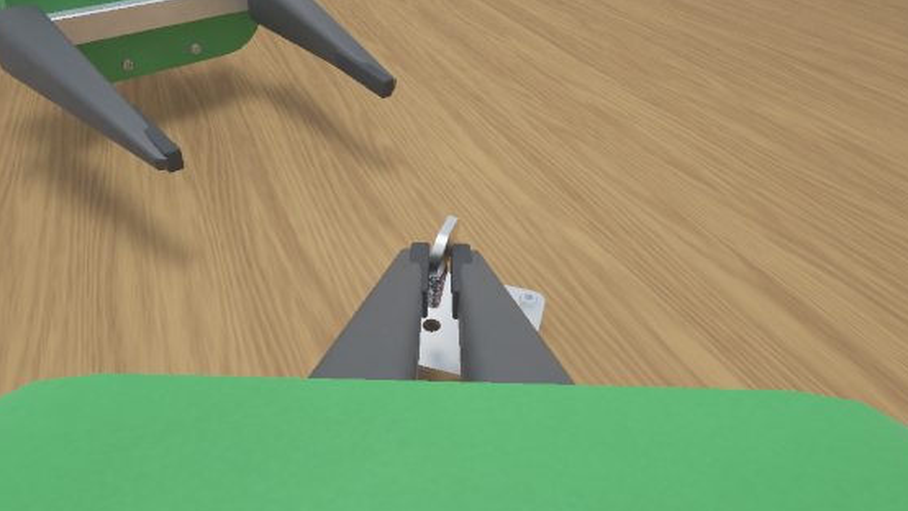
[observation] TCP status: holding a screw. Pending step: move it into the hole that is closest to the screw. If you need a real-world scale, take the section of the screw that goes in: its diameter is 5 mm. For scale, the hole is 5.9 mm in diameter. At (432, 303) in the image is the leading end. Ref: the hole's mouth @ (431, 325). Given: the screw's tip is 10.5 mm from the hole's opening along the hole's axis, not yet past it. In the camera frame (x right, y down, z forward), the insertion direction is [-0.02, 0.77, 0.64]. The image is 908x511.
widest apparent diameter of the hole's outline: 19 px
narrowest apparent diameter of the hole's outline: 13 px
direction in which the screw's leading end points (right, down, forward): [-0.17, 0.80, 0.57]
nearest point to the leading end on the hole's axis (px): (432, 301)
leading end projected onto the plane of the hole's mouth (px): (431, 328)
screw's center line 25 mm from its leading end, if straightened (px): (433, 238)
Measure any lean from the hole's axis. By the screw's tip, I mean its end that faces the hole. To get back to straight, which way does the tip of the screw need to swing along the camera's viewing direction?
Away from the camera
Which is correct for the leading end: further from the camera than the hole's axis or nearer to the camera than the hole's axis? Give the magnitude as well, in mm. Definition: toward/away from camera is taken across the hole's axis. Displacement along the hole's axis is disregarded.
nearer, 1.2 mm
